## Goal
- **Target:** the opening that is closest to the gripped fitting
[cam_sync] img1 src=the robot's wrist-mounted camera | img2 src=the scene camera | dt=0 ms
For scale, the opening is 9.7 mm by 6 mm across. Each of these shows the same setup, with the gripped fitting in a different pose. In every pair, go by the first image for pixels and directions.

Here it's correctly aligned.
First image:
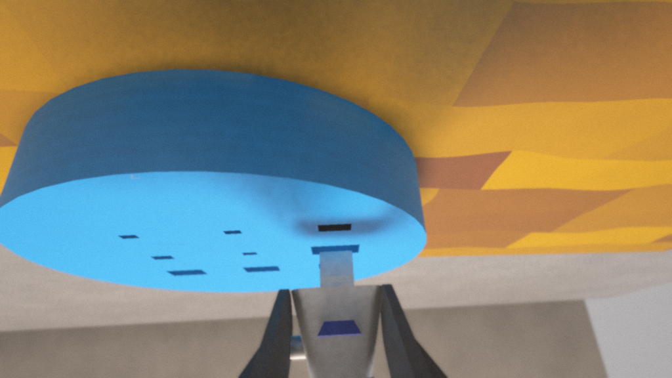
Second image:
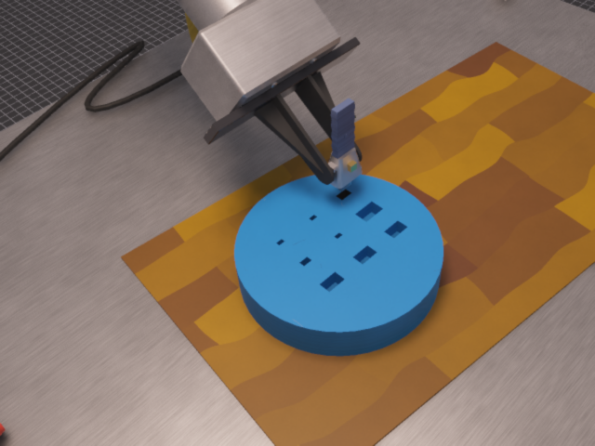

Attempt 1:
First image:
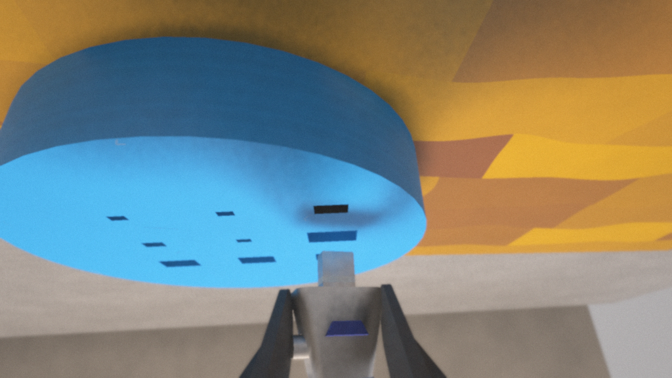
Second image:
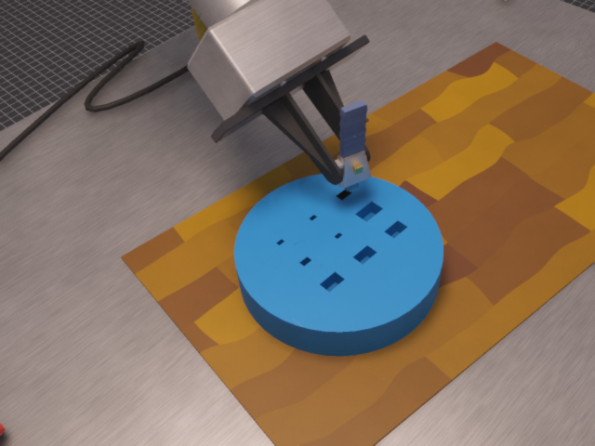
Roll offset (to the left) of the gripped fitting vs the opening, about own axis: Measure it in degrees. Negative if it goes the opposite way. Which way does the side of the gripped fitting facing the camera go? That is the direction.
-17

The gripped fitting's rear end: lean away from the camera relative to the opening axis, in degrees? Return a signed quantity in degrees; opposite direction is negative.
2

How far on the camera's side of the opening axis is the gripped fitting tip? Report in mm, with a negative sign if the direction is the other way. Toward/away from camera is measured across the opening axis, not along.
-6.0

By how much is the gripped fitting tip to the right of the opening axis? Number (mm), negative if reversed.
0.7
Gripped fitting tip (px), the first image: [335, 253]
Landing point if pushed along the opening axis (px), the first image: [333, 217]
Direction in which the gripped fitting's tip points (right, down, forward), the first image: [-0.05, -0.91, 0.41]

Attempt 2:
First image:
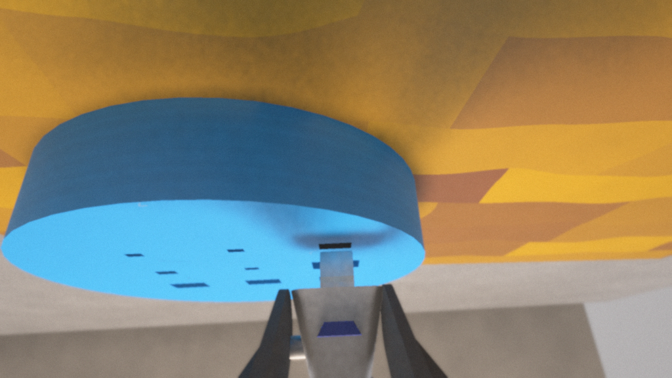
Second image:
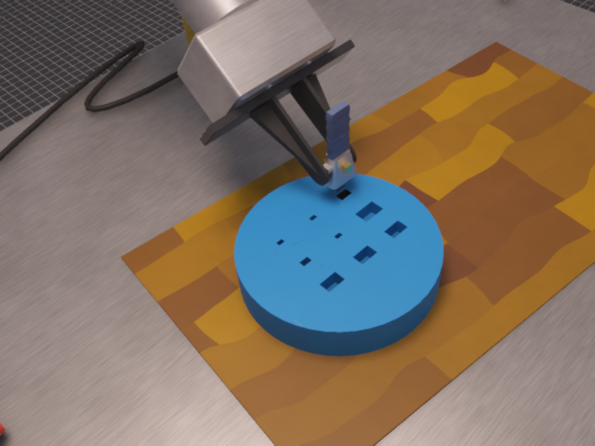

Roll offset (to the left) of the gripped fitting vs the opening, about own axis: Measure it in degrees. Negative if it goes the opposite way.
0

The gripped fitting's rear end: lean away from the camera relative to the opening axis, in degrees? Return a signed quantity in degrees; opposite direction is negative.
1

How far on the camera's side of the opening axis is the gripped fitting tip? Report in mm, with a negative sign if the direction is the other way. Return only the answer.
5.1

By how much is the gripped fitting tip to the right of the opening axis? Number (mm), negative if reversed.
0.2
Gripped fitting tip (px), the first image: [336, 253]
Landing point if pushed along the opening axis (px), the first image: [335, 241]
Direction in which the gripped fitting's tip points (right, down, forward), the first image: [-0.04, -0.91, 0.40]

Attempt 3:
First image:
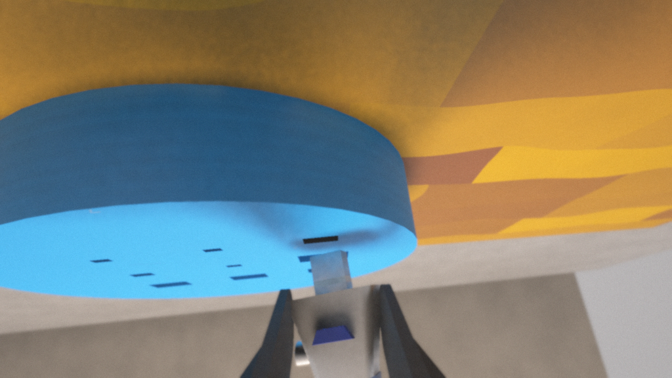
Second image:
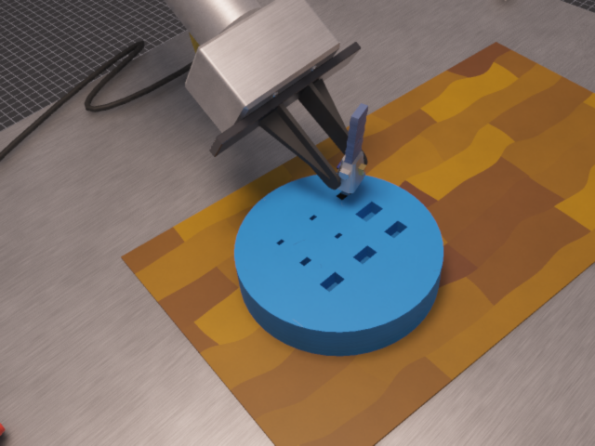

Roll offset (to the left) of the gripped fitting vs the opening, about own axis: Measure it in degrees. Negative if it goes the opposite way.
19

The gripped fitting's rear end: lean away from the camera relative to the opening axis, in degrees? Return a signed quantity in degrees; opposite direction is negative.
5

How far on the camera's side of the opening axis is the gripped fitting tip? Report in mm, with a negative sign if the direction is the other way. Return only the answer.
-1.8

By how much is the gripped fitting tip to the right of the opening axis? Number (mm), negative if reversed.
1.7
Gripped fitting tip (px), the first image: [328, 253]
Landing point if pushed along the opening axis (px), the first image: [326, 240]
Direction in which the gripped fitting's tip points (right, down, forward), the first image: [-0.18, -0.94, 0.28]
